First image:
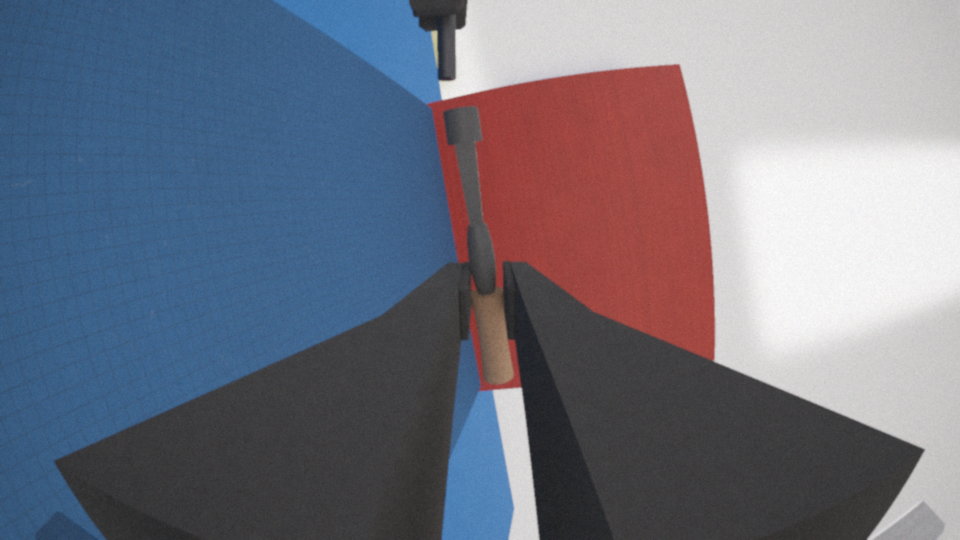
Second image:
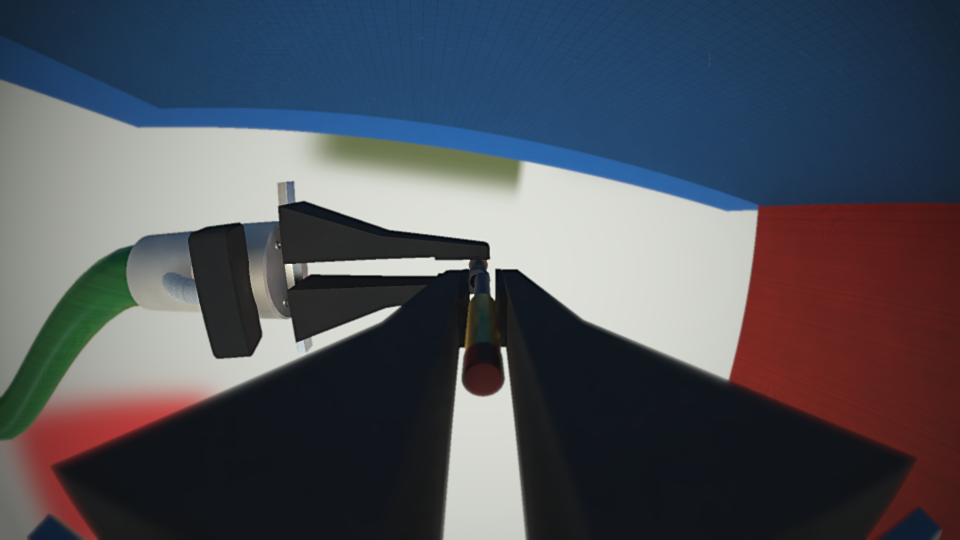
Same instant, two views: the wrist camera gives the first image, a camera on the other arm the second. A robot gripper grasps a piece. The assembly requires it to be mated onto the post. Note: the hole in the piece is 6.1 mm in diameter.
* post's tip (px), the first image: [447, 80]
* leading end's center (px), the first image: [460, 109]
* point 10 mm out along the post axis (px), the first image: [448, 112]
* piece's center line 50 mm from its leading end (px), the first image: [483, 271]
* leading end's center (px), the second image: [477, 281]
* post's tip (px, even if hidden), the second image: [482, 279]
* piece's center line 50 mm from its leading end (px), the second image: [478, 266]
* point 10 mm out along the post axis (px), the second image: [482, 272]
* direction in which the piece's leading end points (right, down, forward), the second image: [0.00, 0.13, -0.99]
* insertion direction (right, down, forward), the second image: [0.00, 0.24, -0.97]
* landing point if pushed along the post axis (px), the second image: [477, 288]
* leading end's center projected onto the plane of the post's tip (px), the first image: [459, 78]
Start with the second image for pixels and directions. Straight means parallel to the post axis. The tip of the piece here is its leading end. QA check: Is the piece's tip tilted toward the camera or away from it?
The tip is tilted 7° toward the camera.
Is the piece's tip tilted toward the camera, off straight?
Yes.
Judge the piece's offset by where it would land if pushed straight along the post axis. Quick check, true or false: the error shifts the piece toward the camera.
False
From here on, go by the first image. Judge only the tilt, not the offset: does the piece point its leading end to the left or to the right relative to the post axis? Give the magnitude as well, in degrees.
left, 7 degrees
